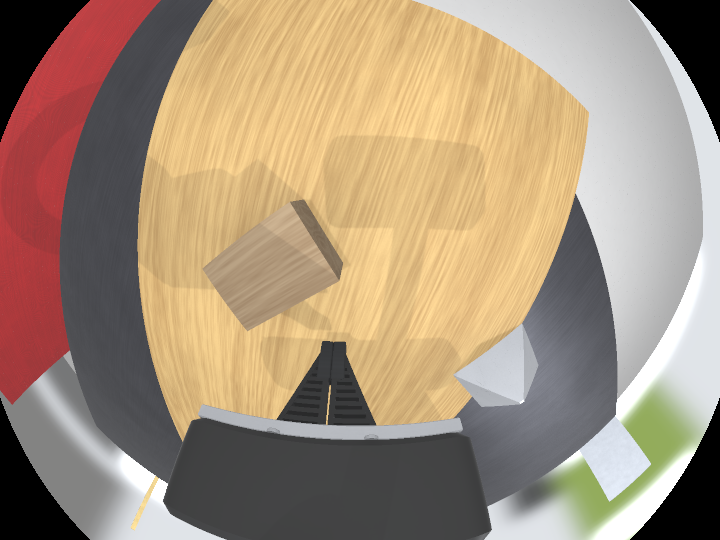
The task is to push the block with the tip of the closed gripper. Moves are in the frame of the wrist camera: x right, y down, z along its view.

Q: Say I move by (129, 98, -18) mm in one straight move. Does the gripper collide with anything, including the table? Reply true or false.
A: false
